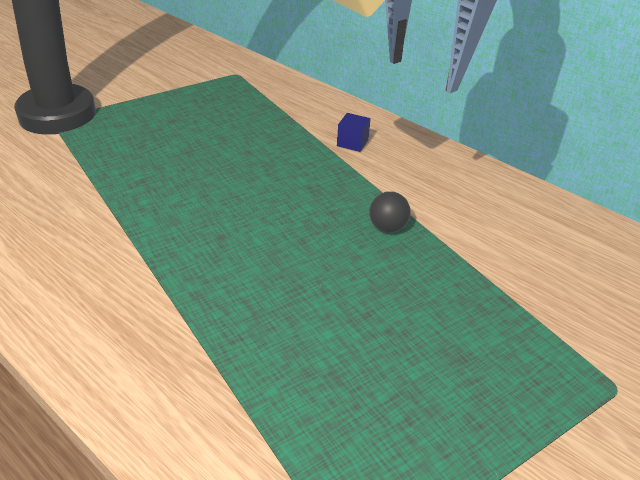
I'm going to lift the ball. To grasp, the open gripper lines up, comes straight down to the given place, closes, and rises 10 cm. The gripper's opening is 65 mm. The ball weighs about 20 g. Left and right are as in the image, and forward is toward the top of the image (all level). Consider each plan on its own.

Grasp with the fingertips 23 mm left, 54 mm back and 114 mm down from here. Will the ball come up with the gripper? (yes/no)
yes

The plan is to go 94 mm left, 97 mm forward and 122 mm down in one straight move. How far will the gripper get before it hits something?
All the way

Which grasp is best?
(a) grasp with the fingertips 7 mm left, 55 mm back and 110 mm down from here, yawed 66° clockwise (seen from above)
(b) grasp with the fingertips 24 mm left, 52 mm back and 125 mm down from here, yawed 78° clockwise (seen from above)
(b)

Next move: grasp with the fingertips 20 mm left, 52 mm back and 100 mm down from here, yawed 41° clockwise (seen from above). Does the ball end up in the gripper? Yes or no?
No

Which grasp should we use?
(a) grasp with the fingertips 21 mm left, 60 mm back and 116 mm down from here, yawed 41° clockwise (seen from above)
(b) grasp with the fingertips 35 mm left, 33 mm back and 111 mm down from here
(a)
